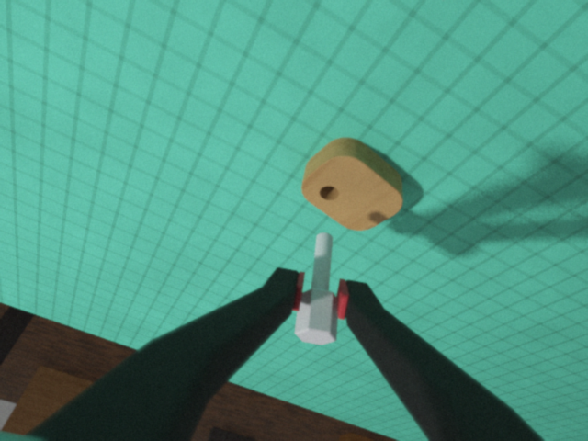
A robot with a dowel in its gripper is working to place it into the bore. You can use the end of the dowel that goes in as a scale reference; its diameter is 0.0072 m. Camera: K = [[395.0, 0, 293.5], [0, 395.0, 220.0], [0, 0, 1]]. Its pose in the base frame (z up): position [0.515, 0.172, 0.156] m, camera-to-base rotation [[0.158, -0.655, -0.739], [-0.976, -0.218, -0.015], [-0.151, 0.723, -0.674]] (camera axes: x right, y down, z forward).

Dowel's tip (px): (324, 236)
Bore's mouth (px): (329, 193)
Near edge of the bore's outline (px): (330, 186)
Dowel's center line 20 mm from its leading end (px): (321, 276)
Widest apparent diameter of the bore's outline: 20 px
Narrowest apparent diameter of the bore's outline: 14 px
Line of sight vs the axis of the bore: 43°
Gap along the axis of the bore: 28 mm
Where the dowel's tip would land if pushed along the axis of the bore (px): (330, 193)
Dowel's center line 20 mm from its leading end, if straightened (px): (320, 273)

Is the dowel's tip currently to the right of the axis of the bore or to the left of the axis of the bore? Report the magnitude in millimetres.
1 mm right

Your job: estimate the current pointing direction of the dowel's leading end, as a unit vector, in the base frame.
[0.11, 0.05, -0.99]

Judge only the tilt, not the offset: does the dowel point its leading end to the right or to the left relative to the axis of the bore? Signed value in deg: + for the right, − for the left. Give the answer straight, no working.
-2

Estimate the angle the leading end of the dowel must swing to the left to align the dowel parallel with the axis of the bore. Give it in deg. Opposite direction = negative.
-2

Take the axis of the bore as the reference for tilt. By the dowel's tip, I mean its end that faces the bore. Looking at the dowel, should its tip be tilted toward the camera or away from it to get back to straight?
away

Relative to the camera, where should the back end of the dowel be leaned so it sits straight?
Toward the camera

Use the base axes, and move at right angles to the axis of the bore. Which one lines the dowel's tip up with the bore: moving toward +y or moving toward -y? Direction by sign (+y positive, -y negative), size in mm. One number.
1

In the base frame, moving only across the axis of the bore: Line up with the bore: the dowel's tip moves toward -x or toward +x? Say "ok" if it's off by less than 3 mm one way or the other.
ok
